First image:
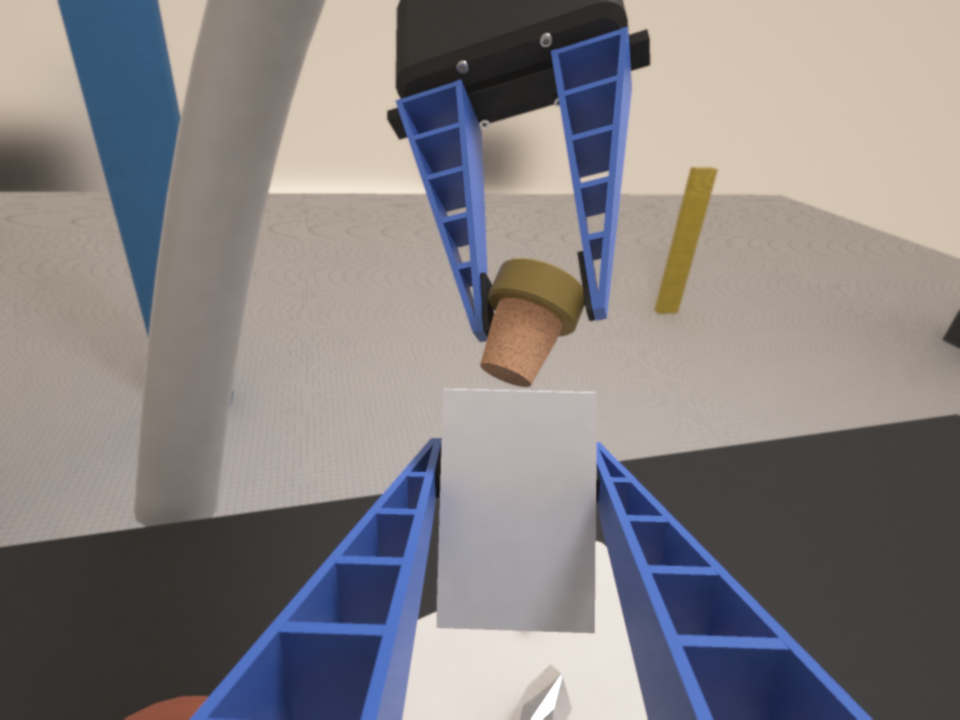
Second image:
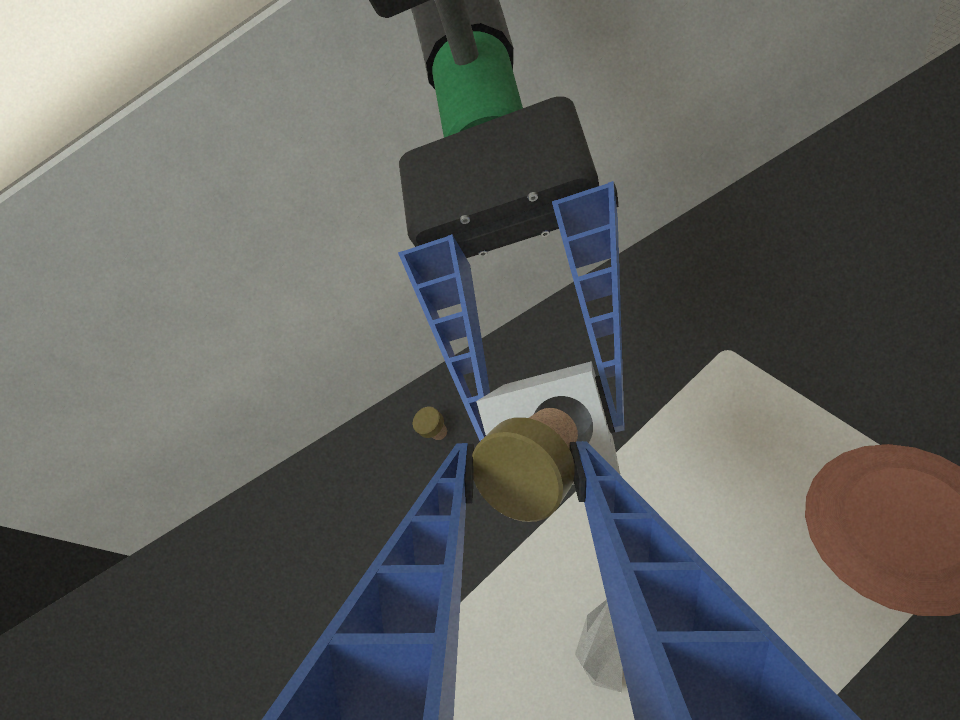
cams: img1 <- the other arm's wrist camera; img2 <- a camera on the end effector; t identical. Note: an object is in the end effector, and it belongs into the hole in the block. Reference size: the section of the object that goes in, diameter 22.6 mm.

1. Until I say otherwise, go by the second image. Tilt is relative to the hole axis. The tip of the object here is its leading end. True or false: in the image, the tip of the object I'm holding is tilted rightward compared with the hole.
True

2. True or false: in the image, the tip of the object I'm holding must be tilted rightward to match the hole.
False

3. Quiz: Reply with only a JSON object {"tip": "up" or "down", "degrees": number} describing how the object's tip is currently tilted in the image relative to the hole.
{"tip": "up", "degrees": 16}

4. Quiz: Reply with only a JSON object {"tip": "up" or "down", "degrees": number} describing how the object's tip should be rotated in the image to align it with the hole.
{"tip": "down", "degrees": 16}

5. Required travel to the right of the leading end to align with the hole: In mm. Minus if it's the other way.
+3

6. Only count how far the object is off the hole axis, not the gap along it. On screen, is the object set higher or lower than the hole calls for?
lower

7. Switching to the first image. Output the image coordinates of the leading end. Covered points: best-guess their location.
(505, 375)

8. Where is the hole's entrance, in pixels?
(496, 390)

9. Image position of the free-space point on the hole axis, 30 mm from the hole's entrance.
(498, 299)

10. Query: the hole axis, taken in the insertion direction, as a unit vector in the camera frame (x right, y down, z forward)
[-0.02, 1.00, -0.07]

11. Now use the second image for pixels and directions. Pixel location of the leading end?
(554, 430)

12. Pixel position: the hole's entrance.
(561, 426)

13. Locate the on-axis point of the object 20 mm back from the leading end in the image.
(532, 456)

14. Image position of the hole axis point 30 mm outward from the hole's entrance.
(557, 442)

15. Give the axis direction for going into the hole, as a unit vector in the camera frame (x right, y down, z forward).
[0.20, -0.05, 0.98]

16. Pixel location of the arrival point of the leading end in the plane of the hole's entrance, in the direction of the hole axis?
(555, 428)

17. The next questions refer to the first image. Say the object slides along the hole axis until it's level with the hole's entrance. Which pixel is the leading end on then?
(505, 391)

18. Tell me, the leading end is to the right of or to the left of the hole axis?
right

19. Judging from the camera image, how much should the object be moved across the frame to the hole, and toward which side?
3 mm toward the left
